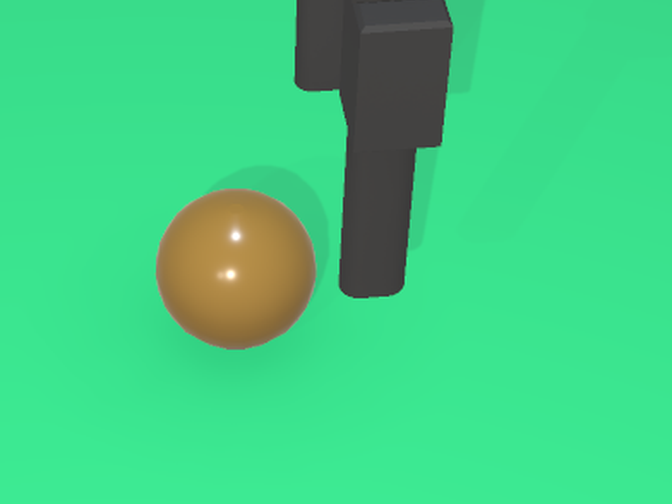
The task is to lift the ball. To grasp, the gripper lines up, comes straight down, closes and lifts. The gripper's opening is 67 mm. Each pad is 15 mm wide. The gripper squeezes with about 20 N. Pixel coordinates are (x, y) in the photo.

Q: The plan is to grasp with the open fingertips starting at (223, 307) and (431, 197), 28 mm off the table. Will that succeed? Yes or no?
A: No
